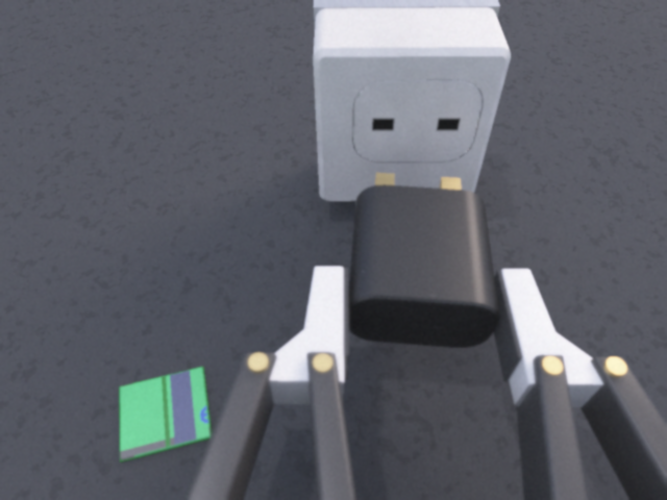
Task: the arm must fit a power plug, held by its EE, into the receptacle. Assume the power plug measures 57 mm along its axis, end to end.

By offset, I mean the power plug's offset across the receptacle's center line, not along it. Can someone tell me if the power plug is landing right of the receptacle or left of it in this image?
It's landing left of it.
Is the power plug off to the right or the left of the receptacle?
It's off to the left.
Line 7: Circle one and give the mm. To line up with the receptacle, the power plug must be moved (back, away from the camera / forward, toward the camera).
Forward, toward the camera, 12.5 mm
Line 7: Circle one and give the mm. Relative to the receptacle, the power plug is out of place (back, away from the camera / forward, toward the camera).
Back, away from the camera, 12.5 mm
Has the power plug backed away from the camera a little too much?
Yes
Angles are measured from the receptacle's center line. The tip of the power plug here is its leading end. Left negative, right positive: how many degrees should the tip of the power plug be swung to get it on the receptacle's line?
-4°
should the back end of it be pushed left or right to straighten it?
right
